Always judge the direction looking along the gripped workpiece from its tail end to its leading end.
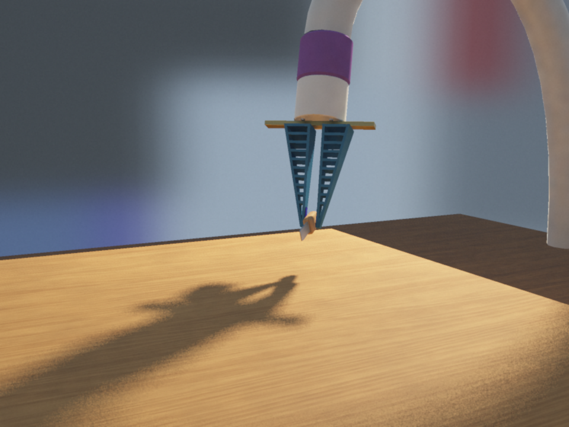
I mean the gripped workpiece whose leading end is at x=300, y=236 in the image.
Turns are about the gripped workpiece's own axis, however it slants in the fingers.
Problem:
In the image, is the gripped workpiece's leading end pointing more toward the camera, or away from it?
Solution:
toward

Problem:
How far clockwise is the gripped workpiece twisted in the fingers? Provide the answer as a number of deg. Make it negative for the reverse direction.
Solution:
12
